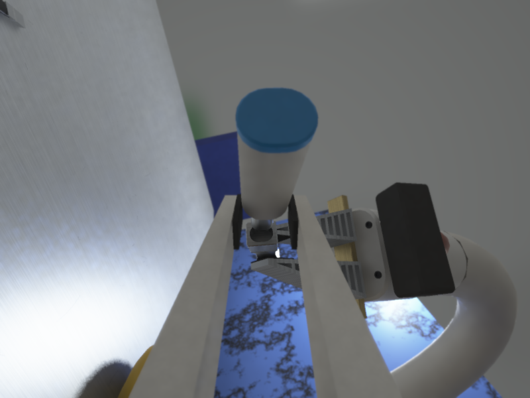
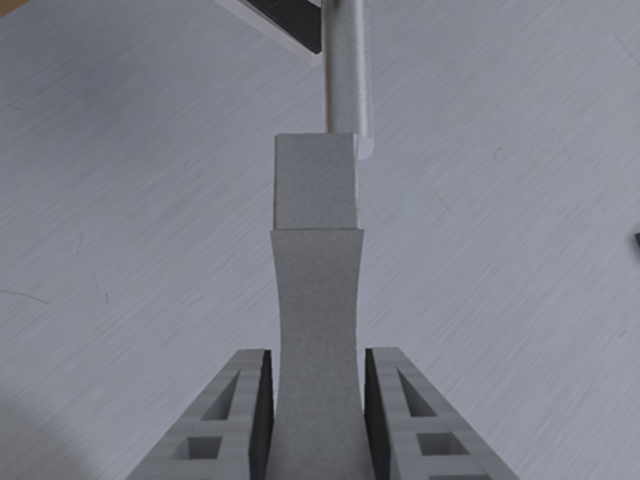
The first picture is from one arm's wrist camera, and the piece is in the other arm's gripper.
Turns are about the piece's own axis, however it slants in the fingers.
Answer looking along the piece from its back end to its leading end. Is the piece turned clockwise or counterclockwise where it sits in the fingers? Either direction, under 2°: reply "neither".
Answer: neither

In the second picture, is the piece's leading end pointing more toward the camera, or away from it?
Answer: away
